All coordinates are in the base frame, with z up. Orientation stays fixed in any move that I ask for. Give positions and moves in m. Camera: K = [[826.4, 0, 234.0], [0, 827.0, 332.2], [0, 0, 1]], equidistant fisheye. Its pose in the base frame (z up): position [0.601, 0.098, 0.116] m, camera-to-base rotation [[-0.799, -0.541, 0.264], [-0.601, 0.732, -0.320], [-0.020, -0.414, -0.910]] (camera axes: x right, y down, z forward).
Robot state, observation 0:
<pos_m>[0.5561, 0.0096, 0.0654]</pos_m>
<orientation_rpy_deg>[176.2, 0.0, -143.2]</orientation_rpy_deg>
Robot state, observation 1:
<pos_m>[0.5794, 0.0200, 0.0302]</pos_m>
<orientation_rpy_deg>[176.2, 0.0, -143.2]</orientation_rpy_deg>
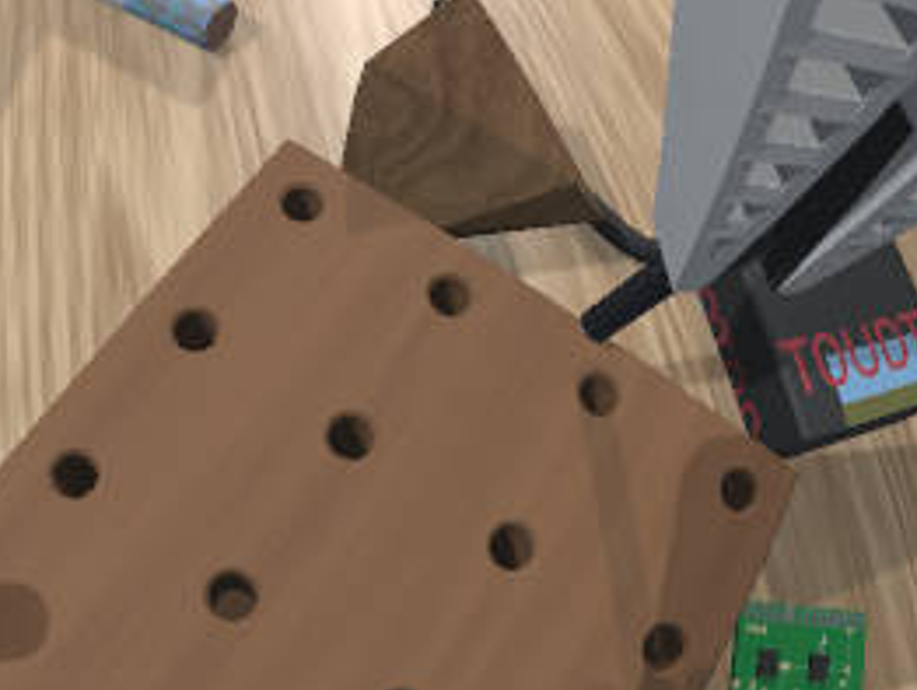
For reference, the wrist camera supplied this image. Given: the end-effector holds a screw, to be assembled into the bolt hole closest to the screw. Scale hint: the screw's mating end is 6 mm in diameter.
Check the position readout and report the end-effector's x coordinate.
0.5794
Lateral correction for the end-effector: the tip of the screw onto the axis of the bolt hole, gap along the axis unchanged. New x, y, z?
[0.5724, 0.0274, 0.0302]
